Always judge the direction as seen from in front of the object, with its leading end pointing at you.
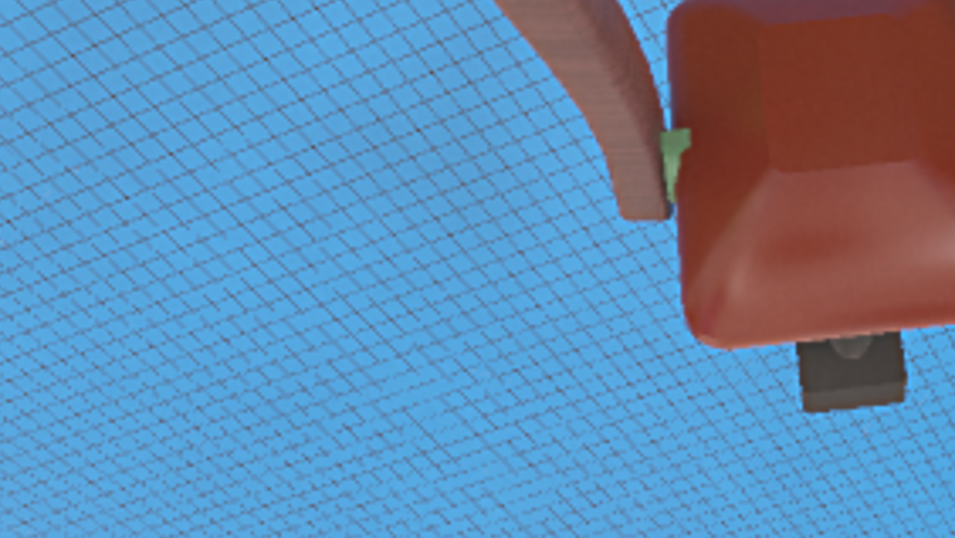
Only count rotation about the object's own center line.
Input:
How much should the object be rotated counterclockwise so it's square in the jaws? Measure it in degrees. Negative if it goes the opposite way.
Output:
+7
